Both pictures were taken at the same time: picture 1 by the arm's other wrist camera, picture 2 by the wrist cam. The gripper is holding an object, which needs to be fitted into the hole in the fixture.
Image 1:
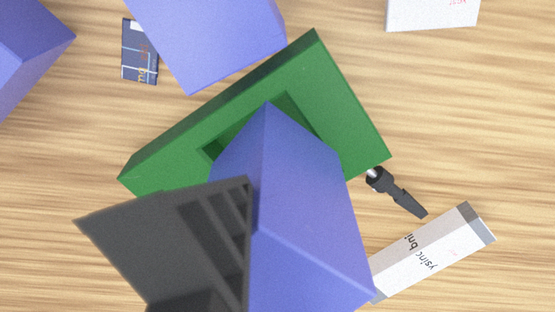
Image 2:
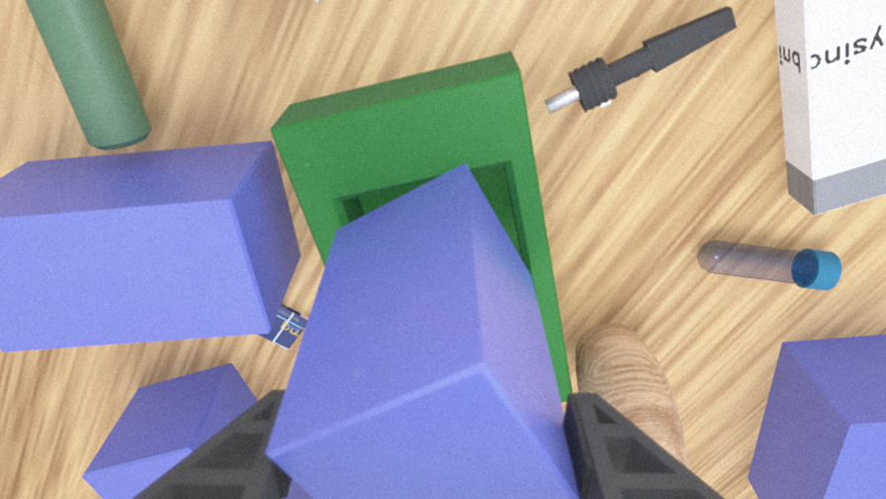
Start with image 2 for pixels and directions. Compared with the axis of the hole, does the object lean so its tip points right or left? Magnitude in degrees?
0°

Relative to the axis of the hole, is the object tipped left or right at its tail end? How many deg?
0°

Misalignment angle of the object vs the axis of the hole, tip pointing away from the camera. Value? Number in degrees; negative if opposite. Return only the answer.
-1

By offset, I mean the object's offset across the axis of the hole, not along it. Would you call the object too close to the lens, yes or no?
Yes

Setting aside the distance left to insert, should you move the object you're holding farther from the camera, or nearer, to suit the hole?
Farther

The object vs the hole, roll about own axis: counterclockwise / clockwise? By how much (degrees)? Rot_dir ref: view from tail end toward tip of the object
Counterclockwise, 16°

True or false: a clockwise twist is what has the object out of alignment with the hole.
False

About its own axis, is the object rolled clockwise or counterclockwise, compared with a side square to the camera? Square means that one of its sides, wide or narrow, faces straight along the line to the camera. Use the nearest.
Counterclockwise

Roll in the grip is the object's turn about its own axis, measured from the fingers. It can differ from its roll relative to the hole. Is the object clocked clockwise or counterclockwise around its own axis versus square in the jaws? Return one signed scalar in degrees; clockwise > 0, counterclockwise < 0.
-30

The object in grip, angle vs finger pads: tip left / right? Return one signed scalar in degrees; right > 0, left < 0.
0
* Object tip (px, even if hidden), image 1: (274, 157)
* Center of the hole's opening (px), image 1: (271, 160)
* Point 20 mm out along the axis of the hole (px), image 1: (271, 184)
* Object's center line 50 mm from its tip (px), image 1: (273, 228)
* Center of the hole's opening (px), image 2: (441, 257)
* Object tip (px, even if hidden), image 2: (436, 252)
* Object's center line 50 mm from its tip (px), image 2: (434, 364)
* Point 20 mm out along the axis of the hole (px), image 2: (440, 294)
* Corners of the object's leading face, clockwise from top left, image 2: (340, 229), (464, 165), (527, 273), (412, 325)
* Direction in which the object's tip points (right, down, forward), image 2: [0.00, -0.52, 0.86]
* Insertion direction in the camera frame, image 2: [0.00, -0.51, 0.86]
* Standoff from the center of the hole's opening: 0.4 mm
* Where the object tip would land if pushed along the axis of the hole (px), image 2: (436, 251)
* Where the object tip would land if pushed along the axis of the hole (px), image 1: (274, 157)

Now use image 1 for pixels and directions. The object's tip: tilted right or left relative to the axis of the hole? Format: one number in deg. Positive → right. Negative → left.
1
